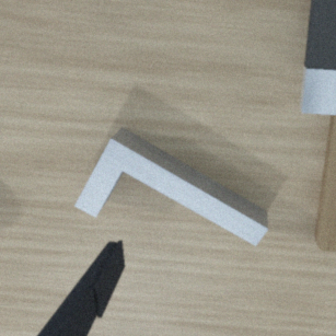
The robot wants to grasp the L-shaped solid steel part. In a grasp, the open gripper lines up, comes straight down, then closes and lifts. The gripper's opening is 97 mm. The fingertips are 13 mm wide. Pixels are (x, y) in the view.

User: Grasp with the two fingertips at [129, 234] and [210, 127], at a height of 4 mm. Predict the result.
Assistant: It's held firmly, and lifts cleanly.
